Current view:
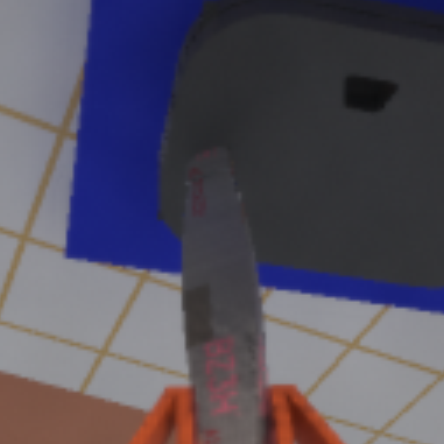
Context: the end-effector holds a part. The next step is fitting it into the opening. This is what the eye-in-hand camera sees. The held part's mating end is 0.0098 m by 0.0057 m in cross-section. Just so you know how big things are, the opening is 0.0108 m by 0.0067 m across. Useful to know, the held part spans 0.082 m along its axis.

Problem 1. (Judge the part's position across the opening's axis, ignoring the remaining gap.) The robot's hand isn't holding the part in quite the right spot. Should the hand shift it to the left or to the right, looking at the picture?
It should shift it to the right.
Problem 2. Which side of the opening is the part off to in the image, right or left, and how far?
Left, 33.6 mm
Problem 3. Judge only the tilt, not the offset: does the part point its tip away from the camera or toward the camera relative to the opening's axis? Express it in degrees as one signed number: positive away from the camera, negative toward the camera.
1
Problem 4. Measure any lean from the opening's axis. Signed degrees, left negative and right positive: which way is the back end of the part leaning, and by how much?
+2°
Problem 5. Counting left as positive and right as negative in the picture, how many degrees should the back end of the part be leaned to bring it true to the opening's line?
2°
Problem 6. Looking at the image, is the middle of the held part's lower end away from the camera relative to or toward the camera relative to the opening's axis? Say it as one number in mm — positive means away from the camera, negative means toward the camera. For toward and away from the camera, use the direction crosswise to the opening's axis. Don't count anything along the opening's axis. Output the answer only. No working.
7.1
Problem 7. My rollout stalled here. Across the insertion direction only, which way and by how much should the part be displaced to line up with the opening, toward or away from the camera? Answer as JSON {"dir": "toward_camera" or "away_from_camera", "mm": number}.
{"dir": "toward_camera", "mm": 7.1}
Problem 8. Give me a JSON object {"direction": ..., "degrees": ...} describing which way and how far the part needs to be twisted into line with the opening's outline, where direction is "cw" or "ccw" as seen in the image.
{"direction": "cw", "degrees": 32}
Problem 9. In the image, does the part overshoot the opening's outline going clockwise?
No.
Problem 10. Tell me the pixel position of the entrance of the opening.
(366, 94)
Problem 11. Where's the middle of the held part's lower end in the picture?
(210, 156)
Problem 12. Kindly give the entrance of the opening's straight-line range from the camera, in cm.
18.1 cm
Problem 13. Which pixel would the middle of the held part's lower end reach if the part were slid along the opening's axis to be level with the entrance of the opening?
(210, 156)
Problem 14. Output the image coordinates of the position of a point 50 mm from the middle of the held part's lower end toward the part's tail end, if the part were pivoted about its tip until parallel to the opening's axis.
(216, 323)
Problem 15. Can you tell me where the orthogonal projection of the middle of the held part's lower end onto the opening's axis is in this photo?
(367, 95)
